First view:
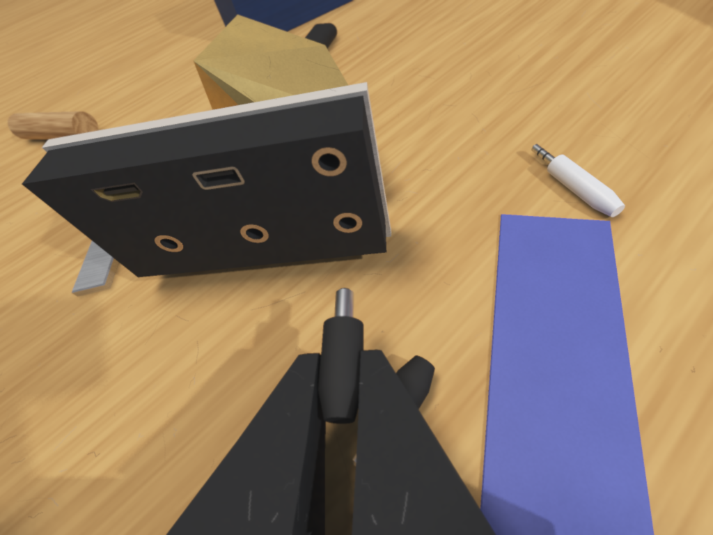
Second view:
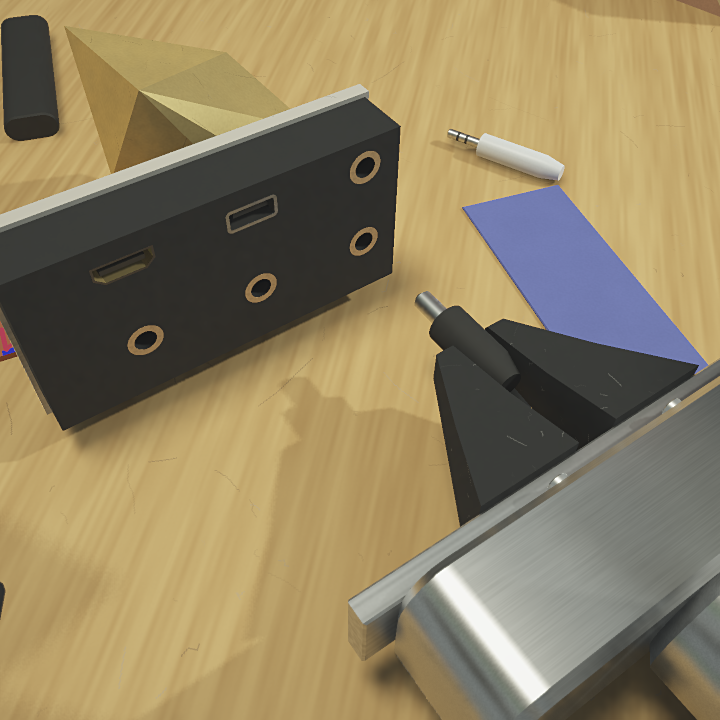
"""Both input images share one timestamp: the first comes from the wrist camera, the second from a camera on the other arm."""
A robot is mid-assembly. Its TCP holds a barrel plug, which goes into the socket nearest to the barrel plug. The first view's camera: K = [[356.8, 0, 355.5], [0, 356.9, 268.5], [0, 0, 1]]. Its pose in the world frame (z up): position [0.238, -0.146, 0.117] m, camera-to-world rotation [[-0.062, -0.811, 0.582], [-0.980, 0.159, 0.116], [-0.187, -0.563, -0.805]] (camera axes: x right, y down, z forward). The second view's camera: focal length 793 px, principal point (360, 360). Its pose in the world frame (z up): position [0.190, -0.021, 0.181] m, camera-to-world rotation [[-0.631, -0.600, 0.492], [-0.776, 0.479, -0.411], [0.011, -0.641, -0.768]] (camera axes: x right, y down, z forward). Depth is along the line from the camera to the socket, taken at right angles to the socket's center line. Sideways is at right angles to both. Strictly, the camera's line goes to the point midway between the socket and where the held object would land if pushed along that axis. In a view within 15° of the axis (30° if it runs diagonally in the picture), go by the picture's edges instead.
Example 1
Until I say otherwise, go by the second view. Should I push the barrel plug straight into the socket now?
Yes. It's lined up and straight, so slide it straight in.
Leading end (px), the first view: (344, 291)
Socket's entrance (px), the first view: (347, 223)
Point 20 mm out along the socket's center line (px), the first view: (345, 271)
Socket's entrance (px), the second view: (363, 241)
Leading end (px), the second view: (420, 297)
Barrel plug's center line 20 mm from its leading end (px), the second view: (468, 344)
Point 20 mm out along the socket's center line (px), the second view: (405, 282)
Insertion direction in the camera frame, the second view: [-0.57, -0.64, 0.52]
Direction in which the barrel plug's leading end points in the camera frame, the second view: [-0.56, -0.64, 0.52]
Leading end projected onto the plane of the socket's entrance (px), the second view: (363, 241)
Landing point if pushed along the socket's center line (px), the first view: (347, 223)
